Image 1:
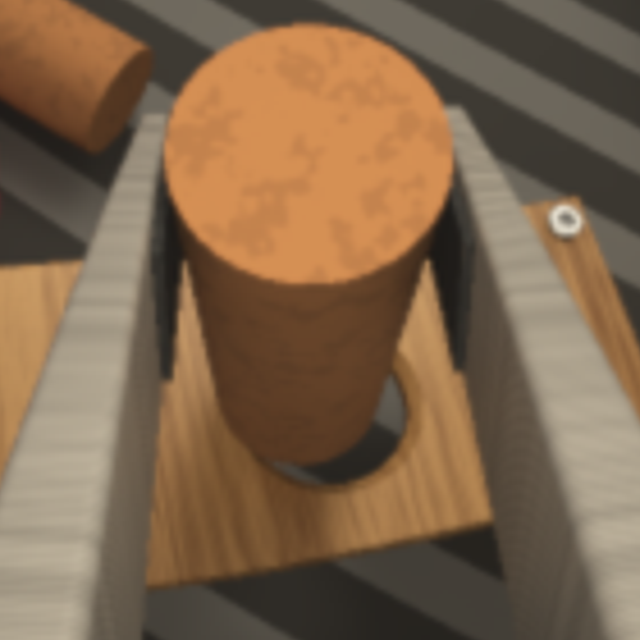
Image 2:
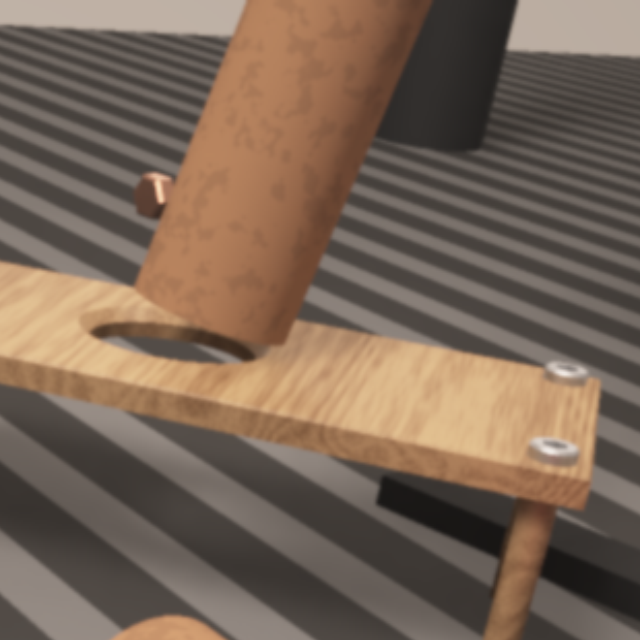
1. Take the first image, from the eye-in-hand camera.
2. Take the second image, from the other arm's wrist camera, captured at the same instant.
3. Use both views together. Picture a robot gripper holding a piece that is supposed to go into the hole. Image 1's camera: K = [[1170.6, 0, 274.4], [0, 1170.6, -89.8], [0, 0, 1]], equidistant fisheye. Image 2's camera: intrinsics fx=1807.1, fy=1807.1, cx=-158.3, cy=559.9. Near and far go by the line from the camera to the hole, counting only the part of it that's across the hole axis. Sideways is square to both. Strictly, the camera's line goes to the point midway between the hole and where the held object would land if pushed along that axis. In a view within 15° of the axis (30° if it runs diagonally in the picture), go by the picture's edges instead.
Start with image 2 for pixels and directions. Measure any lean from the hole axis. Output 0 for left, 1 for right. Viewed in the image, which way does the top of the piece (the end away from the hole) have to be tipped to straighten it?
0
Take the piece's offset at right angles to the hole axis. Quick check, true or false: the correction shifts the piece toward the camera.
False
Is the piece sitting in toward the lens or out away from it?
in
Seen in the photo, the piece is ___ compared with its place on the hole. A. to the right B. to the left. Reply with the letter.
A
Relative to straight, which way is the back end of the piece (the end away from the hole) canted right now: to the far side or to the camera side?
Far side
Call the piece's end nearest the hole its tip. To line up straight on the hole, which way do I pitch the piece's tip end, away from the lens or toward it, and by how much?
Away from the lens, 4°
